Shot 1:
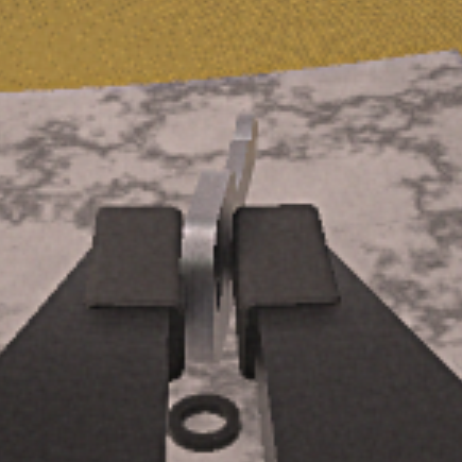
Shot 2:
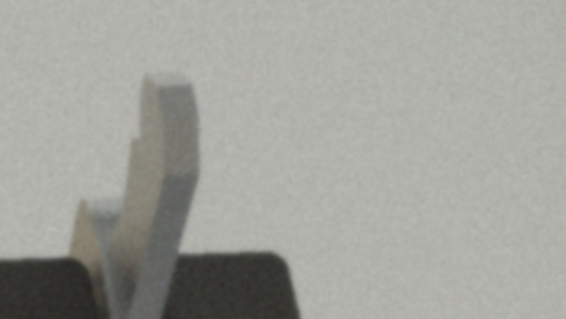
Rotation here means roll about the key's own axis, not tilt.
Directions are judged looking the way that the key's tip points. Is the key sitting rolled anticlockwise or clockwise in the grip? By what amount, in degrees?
anticlockwise, 1°
